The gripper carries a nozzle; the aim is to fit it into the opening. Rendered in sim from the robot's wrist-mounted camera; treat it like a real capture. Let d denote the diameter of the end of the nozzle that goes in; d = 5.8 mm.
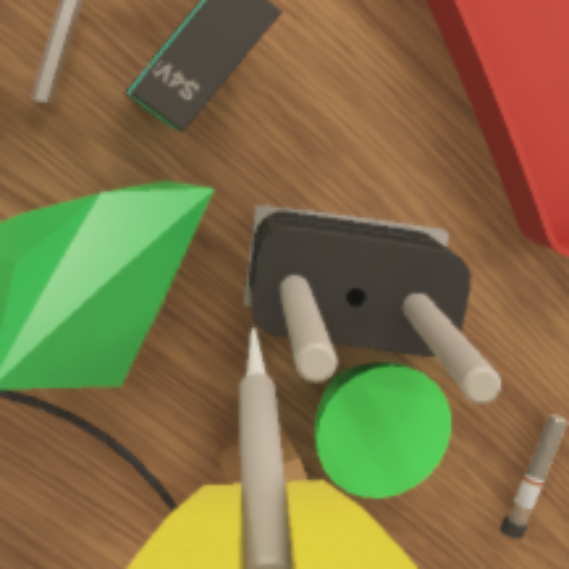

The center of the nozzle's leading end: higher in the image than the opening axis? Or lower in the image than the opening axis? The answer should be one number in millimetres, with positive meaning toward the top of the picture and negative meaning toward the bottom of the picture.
-7.6
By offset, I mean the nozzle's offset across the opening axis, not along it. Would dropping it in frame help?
No
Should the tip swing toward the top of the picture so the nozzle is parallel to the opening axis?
No
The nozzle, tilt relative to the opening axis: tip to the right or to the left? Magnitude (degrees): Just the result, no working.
0 deg
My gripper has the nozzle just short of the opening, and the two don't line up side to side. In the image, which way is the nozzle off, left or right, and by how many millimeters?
Left, 31.5 mm
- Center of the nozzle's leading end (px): (253, 330)
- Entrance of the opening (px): (356, 297)
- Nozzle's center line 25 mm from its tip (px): (255, 363)
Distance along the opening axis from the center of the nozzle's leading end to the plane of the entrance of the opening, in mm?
Can't tell exactly from nearly end-on: roughly 3 to 31 mm. A look from the side would help.
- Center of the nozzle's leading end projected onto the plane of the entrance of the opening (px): (252, 320)
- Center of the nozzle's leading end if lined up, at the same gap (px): (361, 306)
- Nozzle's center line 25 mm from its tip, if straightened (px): (255, 353)
